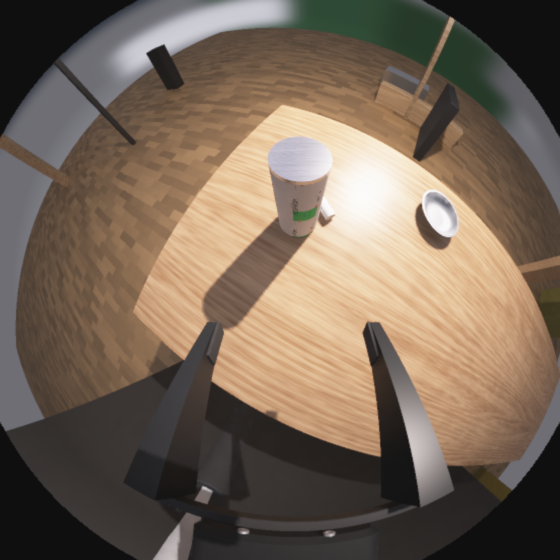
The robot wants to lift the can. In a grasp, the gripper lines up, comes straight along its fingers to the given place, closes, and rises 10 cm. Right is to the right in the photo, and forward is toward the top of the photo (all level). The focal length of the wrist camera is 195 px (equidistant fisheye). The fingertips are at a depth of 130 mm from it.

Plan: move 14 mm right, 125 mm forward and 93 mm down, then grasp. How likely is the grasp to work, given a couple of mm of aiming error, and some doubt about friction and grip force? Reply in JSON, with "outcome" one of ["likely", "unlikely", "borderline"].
{"outcome": "likely"}

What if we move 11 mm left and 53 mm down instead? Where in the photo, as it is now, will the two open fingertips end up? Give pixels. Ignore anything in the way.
(231, 320) and (334, 321)

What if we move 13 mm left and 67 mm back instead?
(211, 406) and (341, 411)
